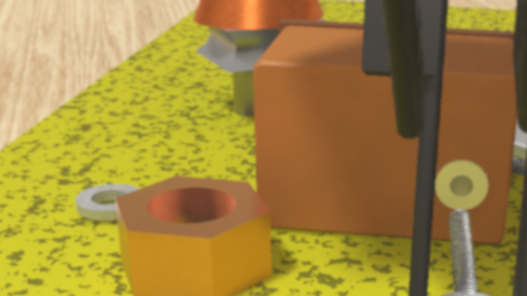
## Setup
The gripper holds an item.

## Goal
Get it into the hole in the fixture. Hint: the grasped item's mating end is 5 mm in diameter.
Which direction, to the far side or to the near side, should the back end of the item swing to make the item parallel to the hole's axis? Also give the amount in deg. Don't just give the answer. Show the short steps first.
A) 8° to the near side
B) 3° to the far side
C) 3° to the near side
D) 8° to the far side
If it were straight, the item would be seen about 25° from end-on
It's seen about 33° from end-on
Its back end leans 33 - 25 = 8° to the far side, so its tip points to the near side
=> A

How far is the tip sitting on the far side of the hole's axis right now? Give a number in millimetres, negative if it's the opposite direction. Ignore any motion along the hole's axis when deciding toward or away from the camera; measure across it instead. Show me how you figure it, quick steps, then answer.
Tip at (459, 217), hole at (461, 186)
Gap along the axis ≈ 11.7 mm
Pushed straight in, it lands at (460, 197)
Its miss has a component of 11.4 px to the far side
Scale that way ≈ 3.74 px/mm
Offset = 11.4 / 3.74 = 3.0 mm
=> +3.0

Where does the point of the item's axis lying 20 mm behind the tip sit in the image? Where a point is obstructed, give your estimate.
(463, 266)

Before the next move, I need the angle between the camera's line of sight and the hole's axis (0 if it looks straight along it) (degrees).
23
